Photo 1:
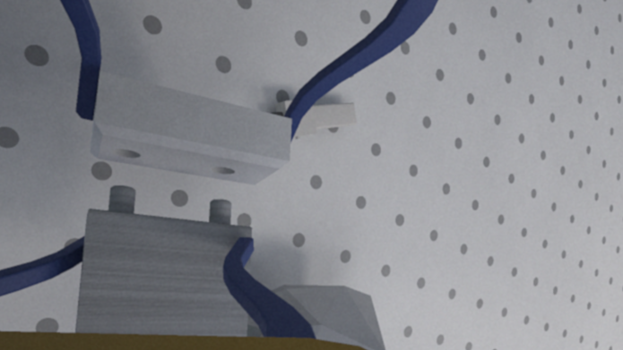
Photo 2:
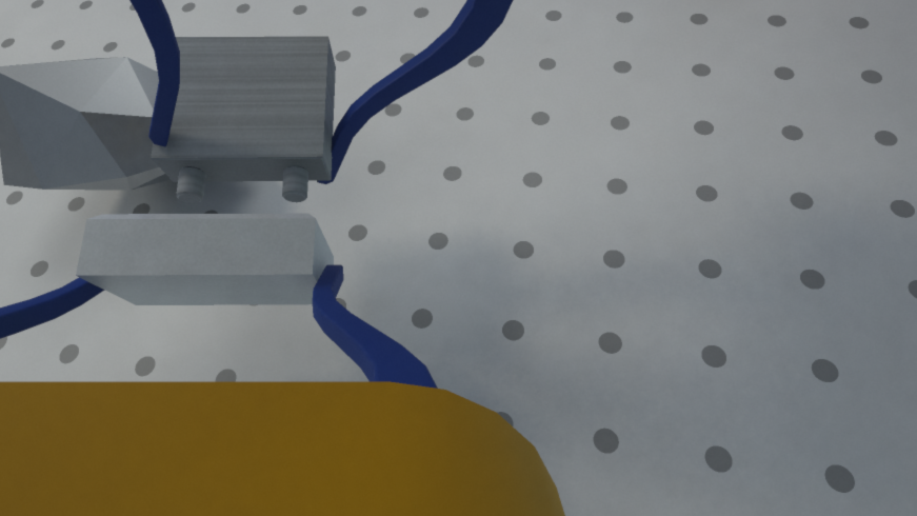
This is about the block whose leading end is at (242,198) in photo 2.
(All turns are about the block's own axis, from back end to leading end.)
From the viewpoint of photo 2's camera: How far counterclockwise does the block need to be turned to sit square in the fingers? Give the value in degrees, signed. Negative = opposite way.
-30

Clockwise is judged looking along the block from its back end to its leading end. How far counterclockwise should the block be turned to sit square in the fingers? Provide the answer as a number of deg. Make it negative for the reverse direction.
30

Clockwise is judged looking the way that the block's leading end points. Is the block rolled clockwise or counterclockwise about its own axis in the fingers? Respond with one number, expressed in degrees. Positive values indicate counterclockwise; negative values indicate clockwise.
-30

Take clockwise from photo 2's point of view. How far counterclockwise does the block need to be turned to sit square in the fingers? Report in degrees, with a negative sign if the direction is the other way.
-30
